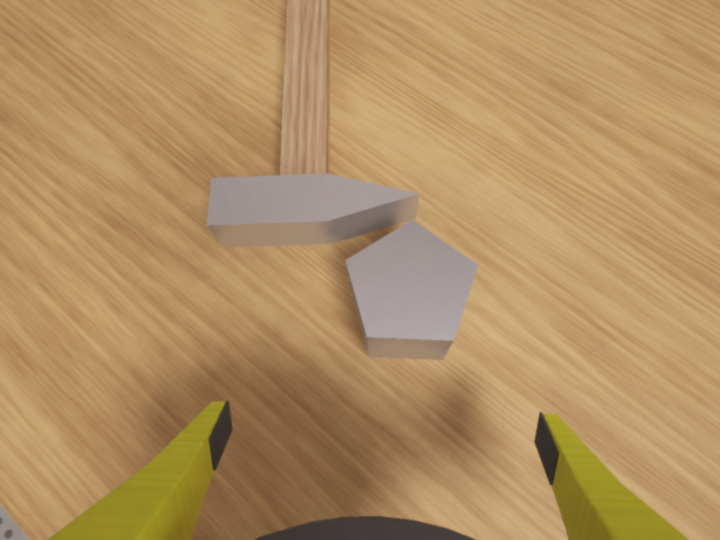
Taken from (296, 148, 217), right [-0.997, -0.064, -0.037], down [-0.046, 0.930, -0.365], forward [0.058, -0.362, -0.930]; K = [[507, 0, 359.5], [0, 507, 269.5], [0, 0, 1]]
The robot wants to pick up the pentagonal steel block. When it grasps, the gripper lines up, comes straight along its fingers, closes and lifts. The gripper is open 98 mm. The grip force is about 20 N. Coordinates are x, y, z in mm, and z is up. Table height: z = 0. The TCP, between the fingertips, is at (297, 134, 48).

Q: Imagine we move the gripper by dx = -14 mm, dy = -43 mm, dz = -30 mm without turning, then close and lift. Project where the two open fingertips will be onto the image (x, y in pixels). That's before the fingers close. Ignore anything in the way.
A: (301, 315) and (544, 322)

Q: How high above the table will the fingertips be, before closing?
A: 18 mm

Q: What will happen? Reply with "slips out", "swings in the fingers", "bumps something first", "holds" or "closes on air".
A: holds

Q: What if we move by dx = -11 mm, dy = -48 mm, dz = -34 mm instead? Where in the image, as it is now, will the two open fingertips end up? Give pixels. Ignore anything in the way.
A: (296, 308) and (532, 314)

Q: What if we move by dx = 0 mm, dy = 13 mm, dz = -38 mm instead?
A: (252, 458) and (509, 469)
